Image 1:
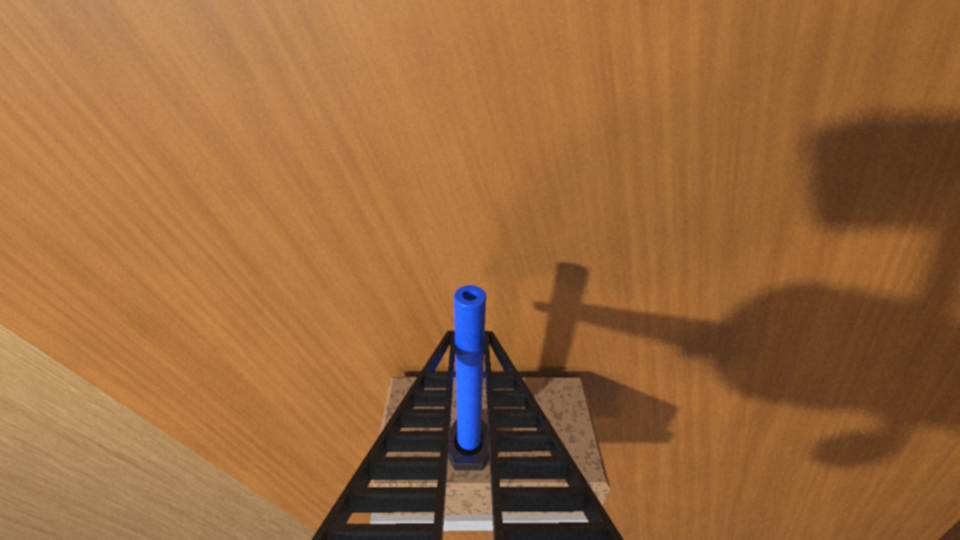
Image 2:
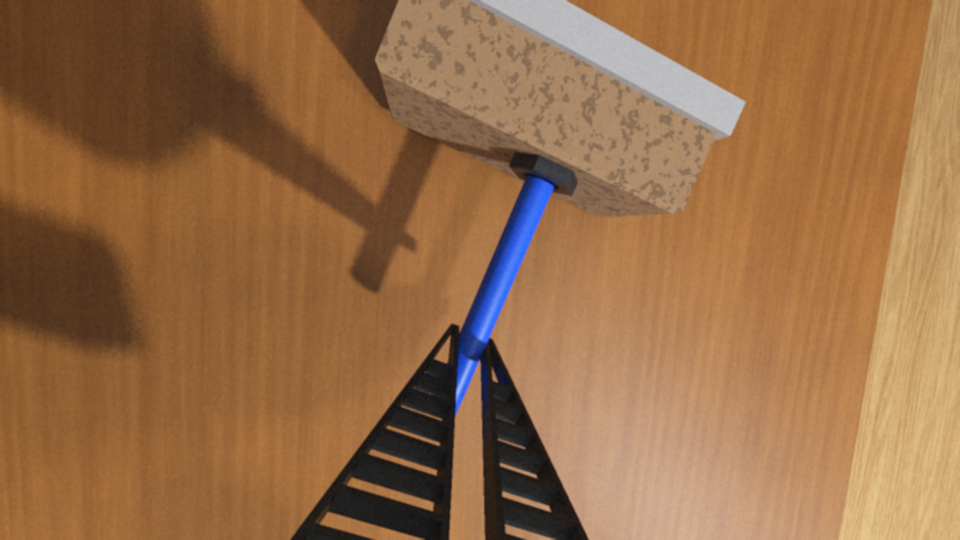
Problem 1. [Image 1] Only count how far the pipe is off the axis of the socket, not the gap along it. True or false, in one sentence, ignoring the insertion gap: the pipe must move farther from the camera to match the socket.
False, it must not move farther from the camera.
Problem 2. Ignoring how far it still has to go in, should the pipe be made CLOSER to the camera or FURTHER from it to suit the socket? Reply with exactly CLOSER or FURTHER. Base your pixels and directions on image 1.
CLOSER
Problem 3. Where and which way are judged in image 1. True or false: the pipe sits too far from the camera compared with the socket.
True
